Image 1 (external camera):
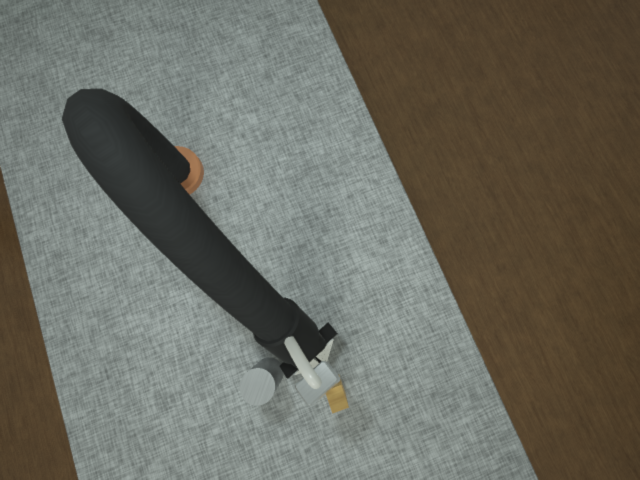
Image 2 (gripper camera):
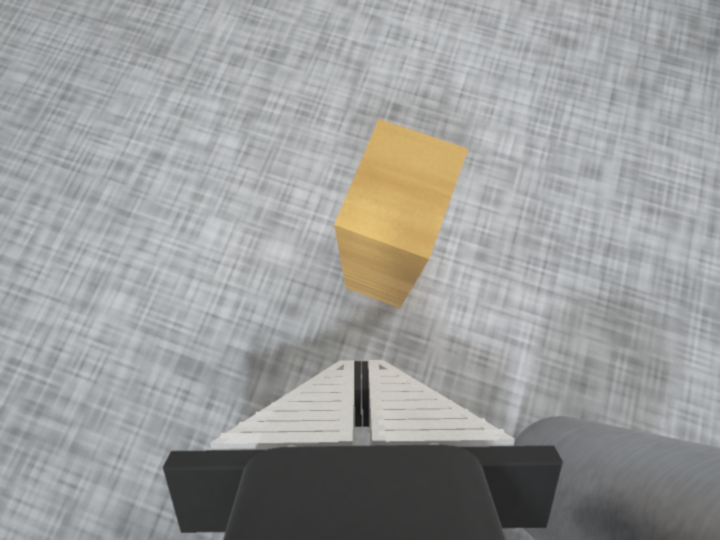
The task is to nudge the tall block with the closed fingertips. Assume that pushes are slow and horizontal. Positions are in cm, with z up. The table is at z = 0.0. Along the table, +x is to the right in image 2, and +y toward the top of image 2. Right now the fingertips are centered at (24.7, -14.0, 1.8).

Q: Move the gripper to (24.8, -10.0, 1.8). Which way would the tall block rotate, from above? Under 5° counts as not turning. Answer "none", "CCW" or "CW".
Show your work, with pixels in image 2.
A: The push goes from (361, 378) to (361, 269).
In image 2, it goes mostly up.
The center of mass is at (391, 235). Projected to the push's height, it's at (388, 252).
The push's line passes left of the center of mass.
Pushing up, left of the center of mass, turns it clockwise.
Answer: CW
